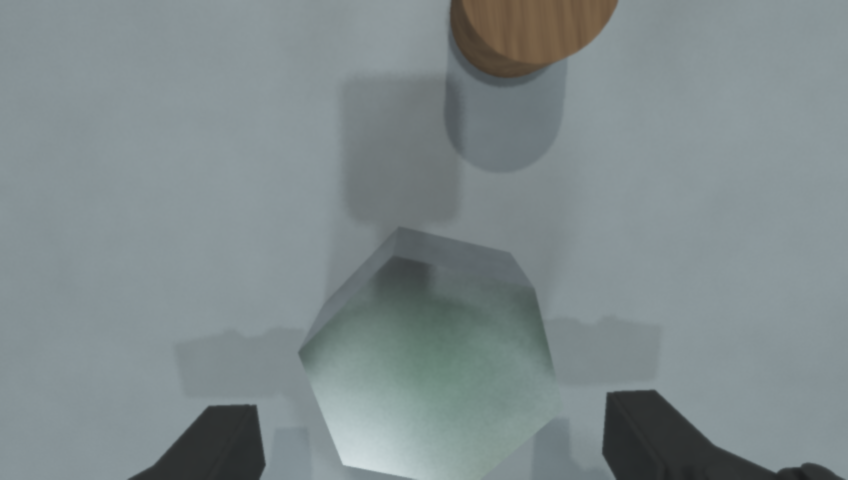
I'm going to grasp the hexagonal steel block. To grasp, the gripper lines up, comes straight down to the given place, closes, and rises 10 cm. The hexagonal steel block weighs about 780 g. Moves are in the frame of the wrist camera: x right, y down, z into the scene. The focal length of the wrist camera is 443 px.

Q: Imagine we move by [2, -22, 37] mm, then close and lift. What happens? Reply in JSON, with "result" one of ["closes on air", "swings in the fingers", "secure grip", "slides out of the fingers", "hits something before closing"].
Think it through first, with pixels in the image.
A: Open fingertips: [311, 310] and [559, 301]
Their height above the table: 6 mm
Way in: clear.
The fingers overlap it by 24 mm from their tips.
Width at the pads: 64 mm
Once gripped, the pads press on it about 5° from head-on.
Weight: about 780 g
Center of mass: [432, 351], 11 mm horizontally from the middle of where it's gripped
The pads can hold that.
Answer: {"result": "secure grip"}

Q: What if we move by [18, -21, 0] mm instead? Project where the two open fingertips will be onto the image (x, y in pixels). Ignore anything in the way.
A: [345, 339] and [686, 327]

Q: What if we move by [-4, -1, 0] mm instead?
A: [245, 432] and [587, 419]

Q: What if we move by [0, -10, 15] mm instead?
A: [283, 369] and [580, 358]

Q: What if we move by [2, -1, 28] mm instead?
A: [305, 388] and [570, 378]

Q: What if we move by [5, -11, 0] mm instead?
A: [285, 384] and [627, 372]
